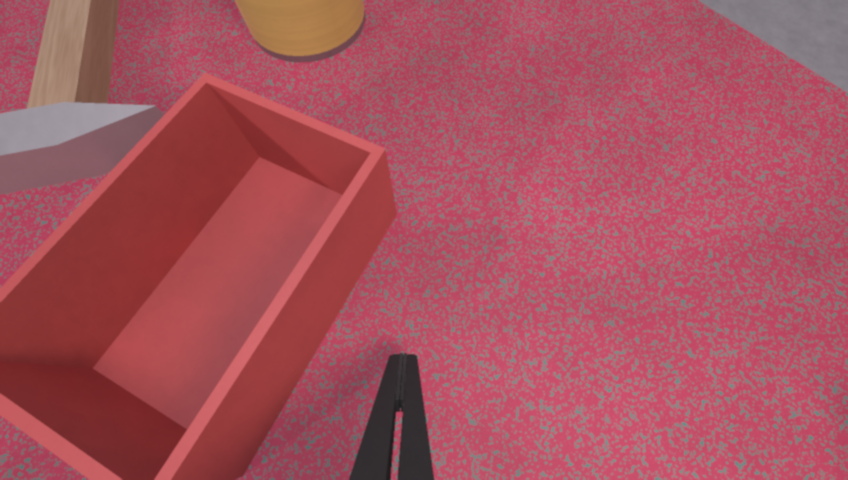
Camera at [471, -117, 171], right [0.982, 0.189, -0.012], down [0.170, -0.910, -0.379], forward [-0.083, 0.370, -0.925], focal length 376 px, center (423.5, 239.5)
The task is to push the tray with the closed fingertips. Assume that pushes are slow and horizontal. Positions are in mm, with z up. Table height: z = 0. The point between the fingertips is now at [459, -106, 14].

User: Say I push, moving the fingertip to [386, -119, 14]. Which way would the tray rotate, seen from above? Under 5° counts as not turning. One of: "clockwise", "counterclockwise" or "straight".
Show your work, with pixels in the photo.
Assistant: The push goes from [403, 359] to [222, 357].
In the photo, it goes mostly left.
The center of mass is at [230, 274]. Projected to the push's height, it's at [239, 279].
The push's line passes below the center of mass.
Pushing left, below the center of mass, turns it clockwise.
Answer: clockwise
